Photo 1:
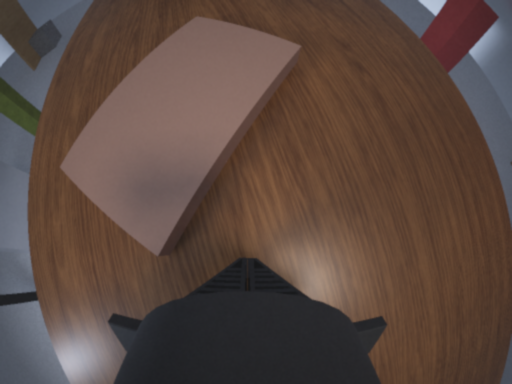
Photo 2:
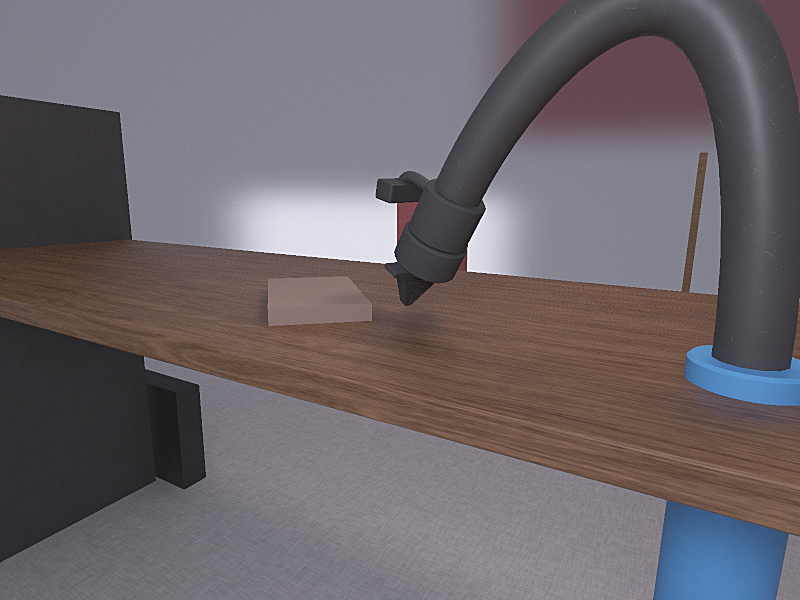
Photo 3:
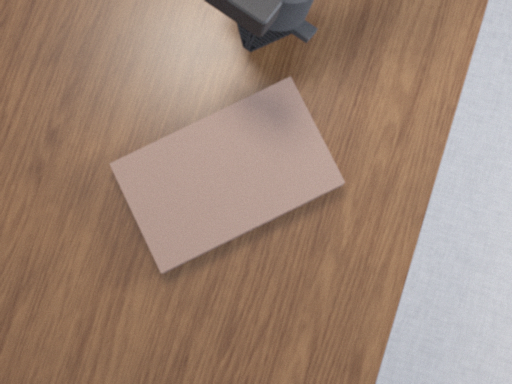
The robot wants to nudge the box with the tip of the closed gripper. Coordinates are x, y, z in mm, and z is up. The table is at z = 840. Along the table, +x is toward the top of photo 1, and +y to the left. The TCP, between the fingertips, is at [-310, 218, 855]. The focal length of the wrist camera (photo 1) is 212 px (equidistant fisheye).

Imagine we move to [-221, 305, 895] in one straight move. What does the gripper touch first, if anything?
Nothing
